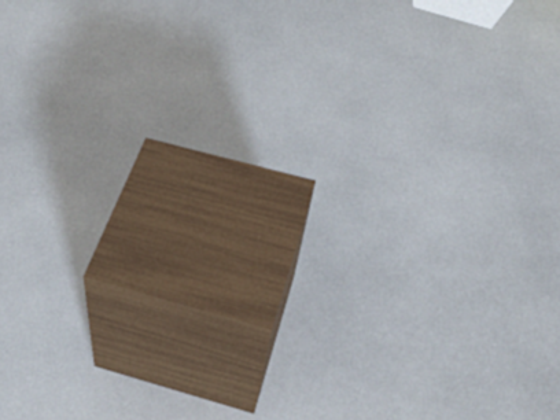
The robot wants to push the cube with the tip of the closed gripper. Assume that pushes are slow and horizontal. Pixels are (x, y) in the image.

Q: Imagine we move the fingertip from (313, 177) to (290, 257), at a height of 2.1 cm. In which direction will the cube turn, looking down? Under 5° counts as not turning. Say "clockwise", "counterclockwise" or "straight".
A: clockwise

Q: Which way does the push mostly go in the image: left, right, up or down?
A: down
